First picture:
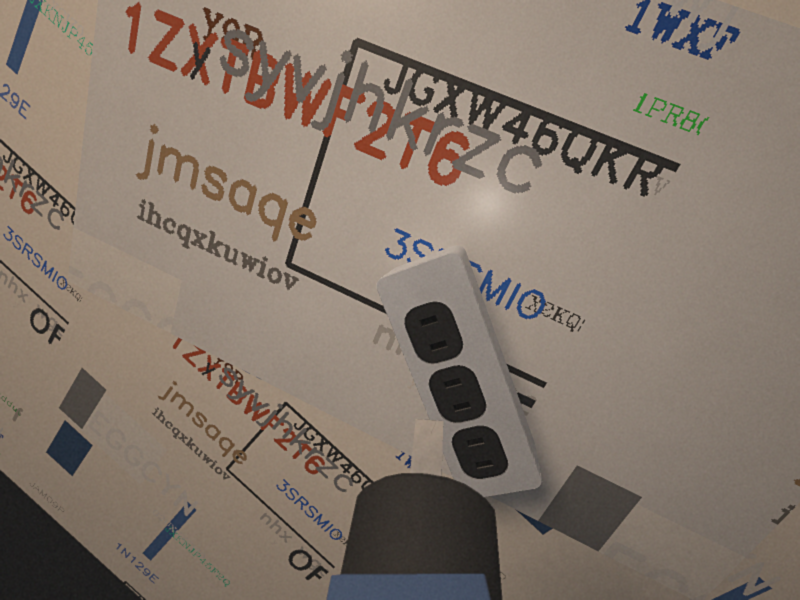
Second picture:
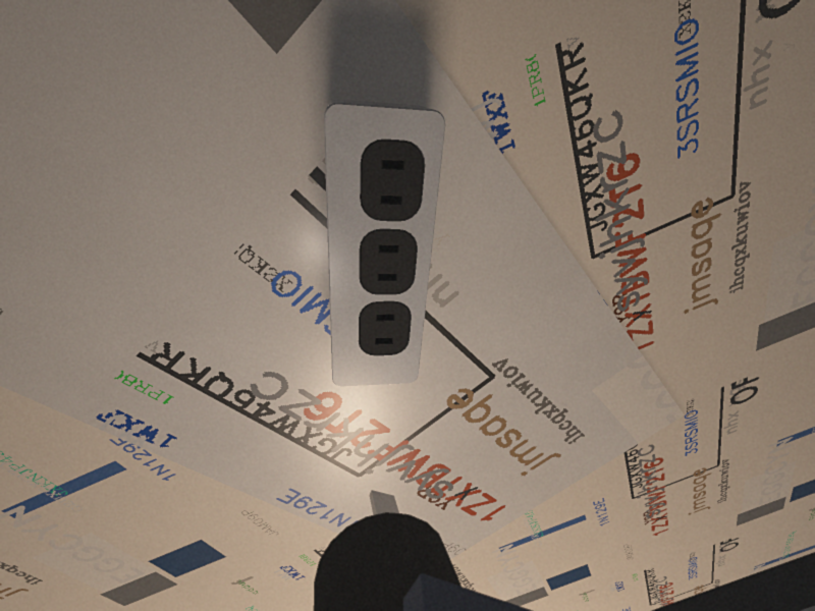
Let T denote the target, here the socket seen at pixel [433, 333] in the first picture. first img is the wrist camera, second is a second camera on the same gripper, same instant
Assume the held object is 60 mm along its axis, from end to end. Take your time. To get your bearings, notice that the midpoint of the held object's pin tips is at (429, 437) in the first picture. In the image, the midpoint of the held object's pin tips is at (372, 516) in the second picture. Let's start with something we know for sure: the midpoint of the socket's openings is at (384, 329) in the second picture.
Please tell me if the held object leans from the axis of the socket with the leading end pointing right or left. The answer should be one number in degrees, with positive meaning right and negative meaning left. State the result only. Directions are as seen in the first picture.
-10

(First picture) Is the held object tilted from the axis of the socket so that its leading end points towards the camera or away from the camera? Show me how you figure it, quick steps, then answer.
Leading end at (429, 437)
20 mm back along its center line: (423, 526)
If it were straight, that would be at (414, 499)
The difference has a component of 26.9 px away from the camera
At about 4.14 px/mm, that's 26.9 / 4.14 = 6.5 mm
Its back end leans asin(6.5 / 20) = 19° that way, so its leading end points towards the camera
Answer: Towards

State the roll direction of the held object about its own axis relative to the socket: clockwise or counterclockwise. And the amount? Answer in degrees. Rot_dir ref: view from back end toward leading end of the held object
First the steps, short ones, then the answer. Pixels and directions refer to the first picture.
Across its leading end, its midline runs from (416, 436) to (442, 438)
Matched to the socket, that would run from (417, 439) to (441, 435)
So it's rolled about 23° clockwise
Answer: Clockwise, 23°

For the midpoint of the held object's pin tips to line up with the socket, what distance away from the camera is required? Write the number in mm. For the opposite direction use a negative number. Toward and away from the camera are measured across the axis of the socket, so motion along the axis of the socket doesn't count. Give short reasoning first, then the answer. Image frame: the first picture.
The first picture: leading end at (429, 437), socket at (433, 333)
The second picture: leading end at (372, 516), socket at (384, 329)
Let g be the gap along the axis, d the offset away from the first picture's camera, and s the offset to the right in the first picture
s ≈ 9.2 mm
In the first picture it looks 23.2 mm out along the axis: 0.35 g + 0.93 d - 0.07 s = 23.2
In the second picture it looks 46.4 mm out along the axis: 0.56 g - 0.55 d - 0.62 s = 46.4
Solving: g = 86.3 mm, d = -6.8 mm
Answer: +6.8

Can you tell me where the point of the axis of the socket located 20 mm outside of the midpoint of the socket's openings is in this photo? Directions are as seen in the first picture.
(426, 349)

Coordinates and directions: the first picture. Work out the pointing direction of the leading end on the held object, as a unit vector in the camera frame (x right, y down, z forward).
[0.12, -0.58, 0.81]

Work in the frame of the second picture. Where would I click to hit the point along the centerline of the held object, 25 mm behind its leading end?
(389, 604)

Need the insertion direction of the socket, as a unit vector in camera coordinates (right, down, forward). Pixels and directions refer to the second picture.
[-0.15, -0.50, 0.86]

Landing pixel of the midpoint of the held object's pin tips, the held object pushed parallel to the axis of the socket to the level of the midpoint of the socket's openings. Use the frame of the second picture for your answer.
(358, 330)

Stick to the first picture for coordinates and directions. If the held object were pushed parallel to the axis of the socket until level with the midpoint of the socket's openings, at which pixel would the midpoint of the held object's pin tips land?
(457, 326)

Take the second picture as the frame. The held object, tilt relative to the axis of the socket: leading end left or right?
Left

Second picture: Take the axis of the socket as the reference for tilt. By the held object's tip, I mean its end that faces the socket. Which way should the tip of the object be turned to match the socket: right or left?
Right

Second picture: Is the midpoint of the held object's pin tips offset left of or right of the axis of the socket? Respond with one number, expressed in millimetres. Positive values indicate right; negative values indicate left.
-11.6

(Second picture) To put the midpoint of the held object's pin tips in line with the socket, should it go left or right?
Right
